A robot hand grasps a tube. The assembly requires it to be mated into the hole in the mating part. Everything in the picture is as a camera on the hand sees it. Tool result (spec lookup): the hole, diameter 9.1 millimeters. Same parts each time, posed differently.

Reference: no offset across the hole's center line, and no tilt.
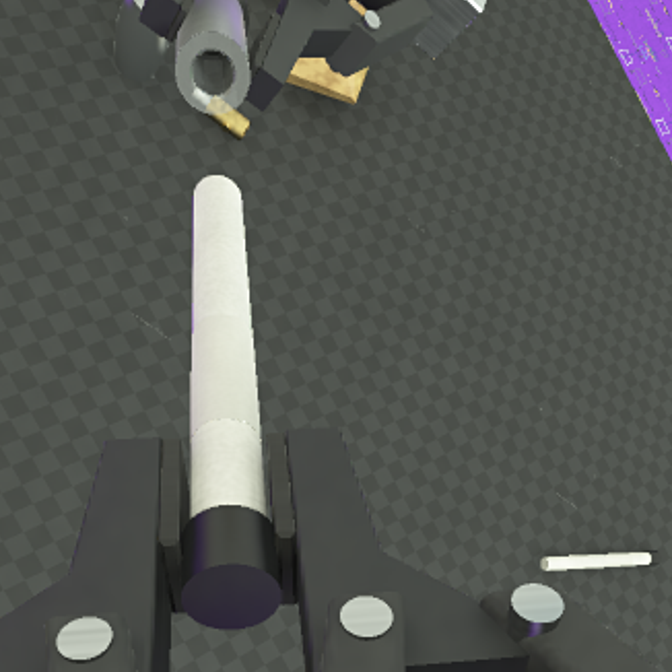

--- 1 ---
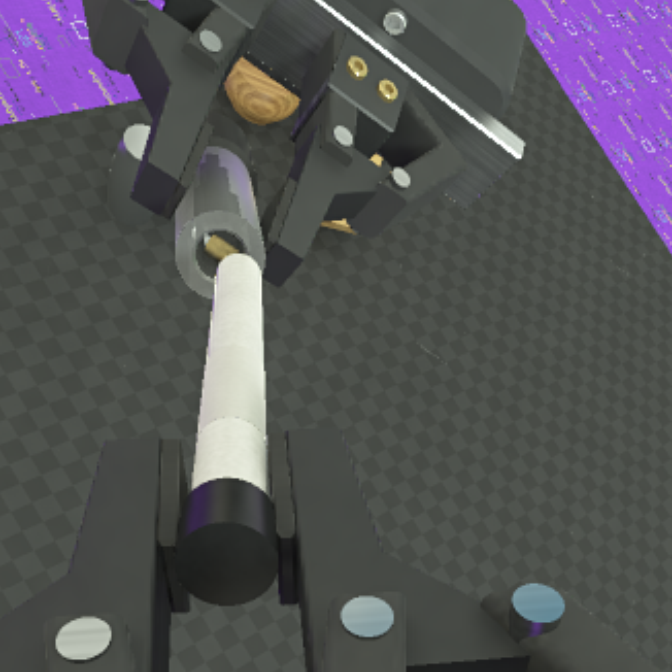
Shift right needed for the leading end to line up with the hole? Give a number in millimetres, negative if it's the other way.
-2.9
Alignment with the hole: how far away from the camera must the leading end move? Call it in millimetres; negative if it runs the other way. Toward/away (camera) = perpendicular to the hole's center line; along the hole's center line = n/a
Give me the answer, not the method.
-2.2
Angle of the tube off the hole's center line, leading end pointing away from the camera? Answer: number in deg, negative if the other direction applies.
5.1
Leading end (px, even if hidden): (238, 275)
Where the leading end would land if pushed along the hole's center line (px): (237, 267)

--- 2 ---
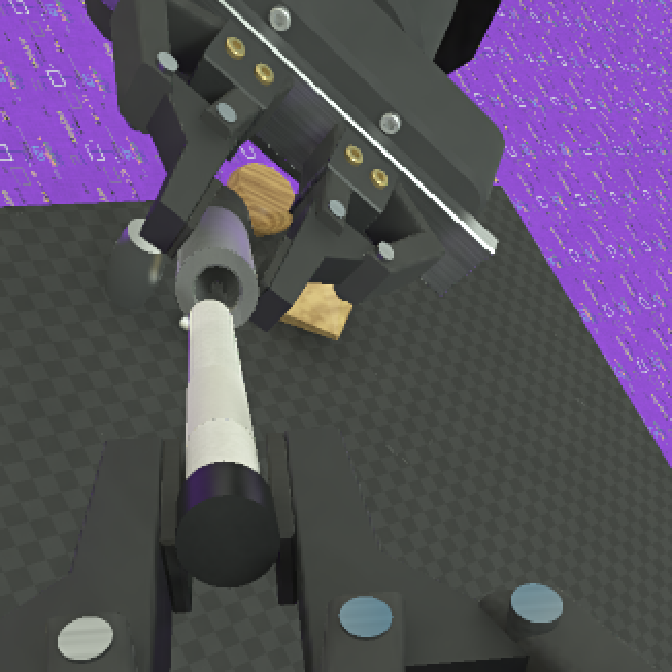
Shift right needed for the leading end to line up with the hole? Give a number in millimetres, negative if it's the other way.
1.5
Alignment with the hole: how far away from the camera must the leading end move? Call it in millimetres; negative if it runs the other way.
-1.9
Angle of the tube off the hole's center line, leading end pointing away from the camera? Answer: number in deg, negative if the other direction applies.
4.3
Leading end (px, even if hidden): (210, 321)
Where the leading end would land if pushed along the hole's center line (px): (209, 300)

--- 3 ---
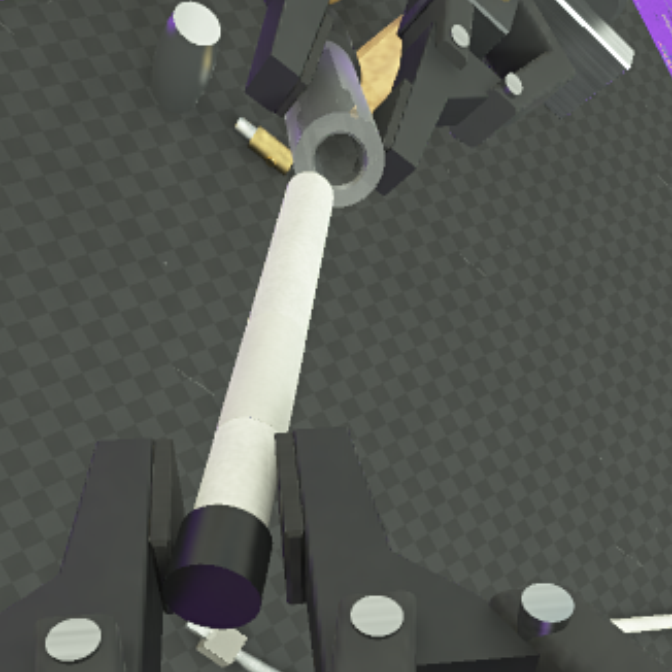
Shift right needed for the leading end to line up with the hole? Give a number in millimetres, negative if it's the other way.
6.3
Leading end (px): (310, 194)
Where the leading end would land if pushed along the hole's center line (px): (304, 166)

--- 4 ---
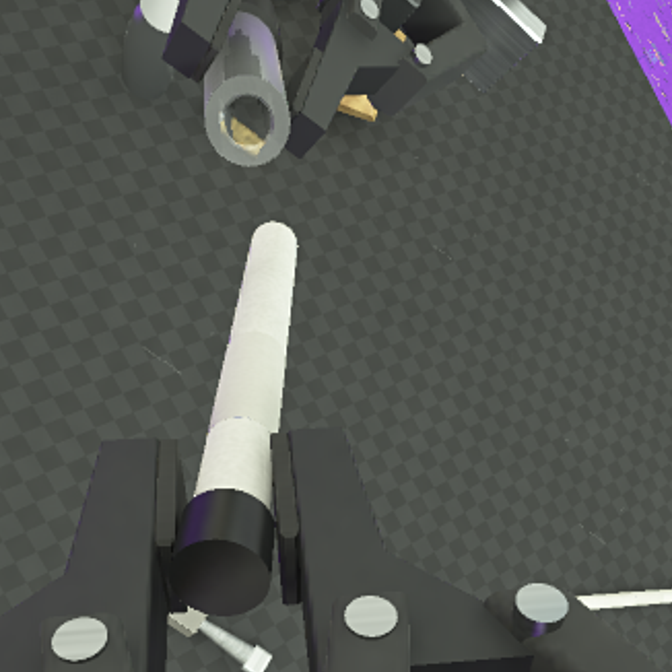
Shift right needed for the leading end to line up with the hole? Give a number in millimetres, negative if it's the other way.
-2.3
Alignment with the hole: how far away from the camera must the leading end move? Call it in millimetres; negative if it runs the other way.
-10.3
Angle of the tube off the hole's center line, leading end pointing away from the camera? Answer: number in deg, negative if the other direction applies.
7.2
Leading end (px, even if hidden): (274, 243)
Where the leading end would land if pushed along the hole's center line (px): (265, 175)

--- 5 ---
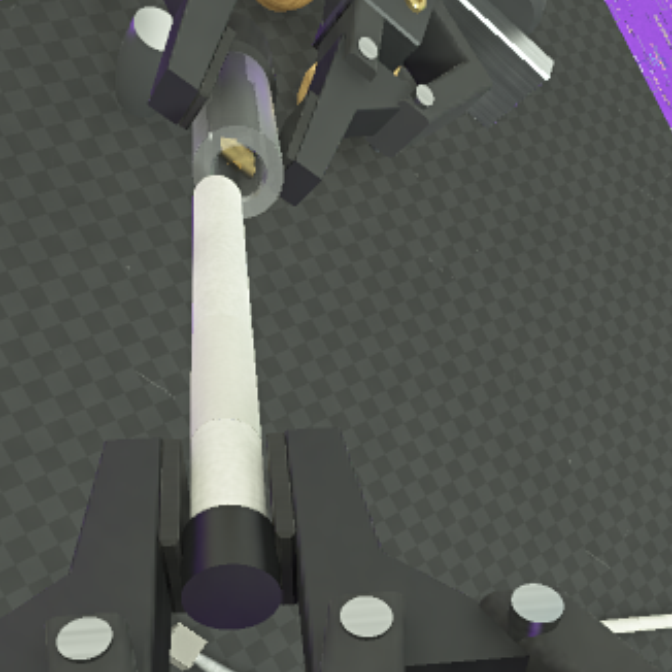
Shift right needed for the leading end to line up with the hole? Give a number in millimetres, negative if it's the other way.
3.9
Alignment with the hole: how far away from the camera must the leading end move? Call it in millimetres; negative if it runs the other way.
0.8
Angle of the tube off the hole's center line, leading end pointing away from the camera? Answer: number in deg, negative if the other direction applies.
0.0
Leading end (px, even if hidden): (217, 197)
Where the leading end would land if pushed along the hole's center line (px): (216, 169)

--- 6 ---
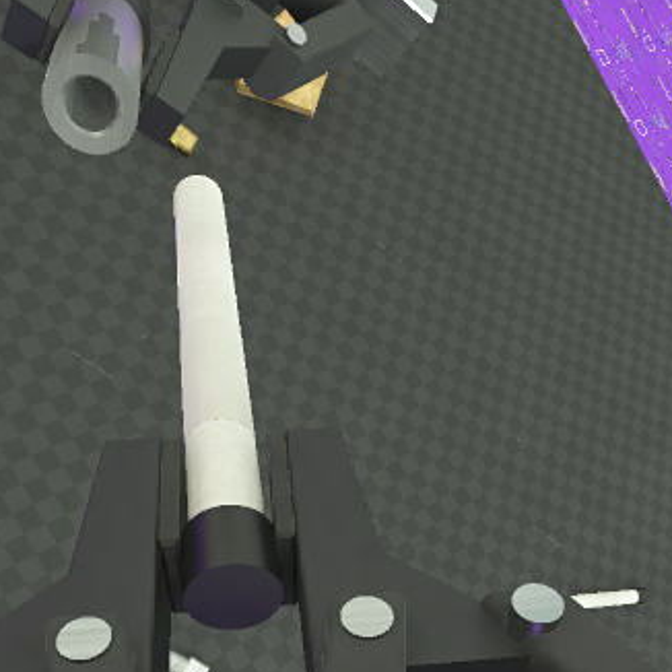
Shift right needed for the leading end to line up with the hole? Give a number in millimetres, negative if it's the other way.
-19.0
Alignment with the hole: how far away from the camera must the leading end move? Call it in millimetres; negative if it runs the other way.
-4.4
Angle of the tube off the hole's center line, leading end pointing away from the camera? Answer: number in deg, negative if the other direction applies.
0.0
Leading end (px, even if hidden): (198, 197)
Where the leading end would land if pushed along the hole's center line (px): (195, 150)

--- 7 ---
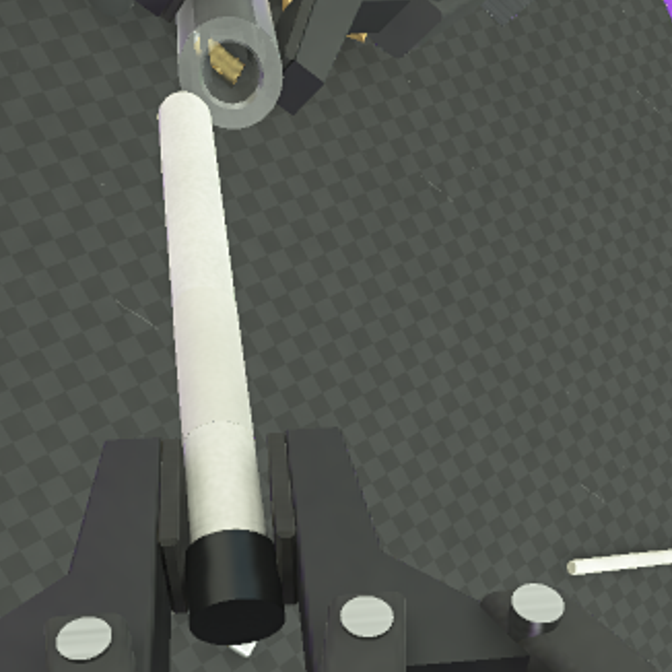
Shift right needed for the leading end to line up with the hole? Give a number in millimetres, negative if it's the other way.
7.9
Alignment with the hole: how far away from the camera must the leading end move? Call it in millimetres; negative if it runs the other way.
-3.6
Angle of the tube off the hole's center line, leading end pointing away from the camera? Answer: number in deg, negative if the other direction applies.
-6.4
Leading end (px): (184, 115)
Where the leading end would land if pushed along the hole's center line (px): (183, 100)
